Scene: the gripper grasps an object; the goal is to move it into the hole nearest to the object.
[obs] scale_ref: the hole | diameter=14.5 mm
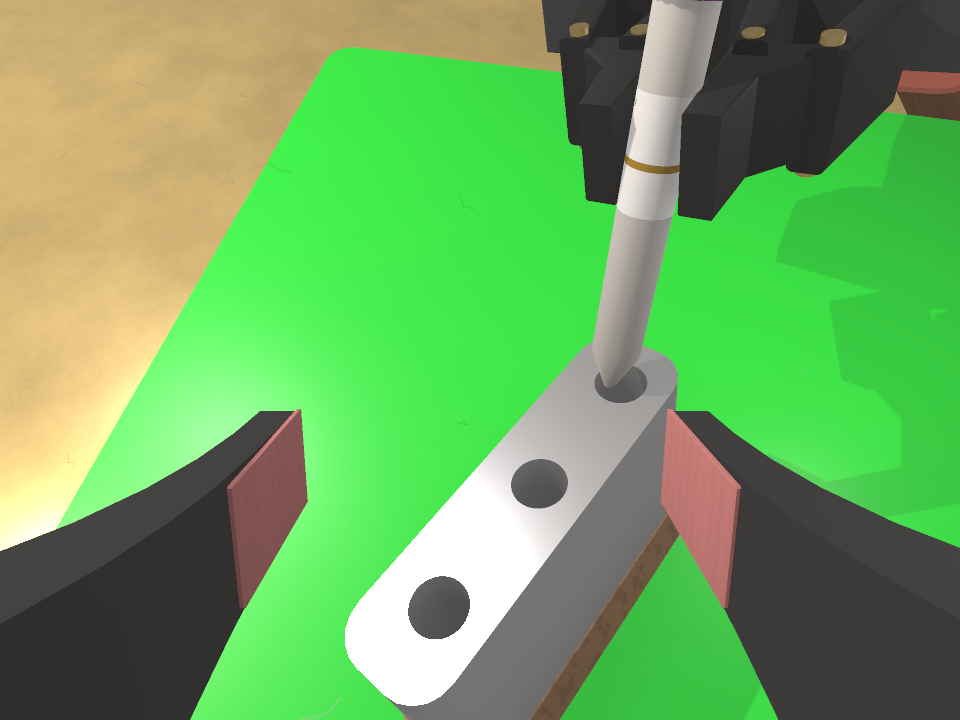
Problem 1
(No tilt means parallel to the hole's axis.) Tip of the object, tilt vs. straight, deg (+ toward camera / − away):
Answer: 11°

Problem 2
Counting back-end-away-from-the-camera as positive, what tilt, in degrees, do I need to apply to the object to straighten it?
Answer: -11 degrees

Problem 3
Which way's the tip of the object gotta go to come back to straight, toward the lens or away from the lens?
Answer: Away

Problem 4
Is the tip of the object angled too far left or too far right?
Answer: Too far left

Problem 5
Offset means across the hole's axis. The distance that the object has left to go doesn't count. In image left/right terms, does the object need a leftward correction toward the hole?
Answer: No

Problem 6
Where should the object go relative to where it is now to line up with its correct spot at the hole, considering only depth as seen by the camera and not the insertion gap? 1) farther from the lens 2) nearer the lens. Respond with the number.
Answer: 1

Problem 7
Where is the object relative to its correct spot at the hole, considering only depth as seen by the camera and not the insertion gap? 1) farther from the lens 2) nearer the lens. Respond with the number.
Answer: 2

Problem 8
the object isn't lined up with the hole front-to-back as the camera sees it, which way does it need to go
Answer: back, away from the camera
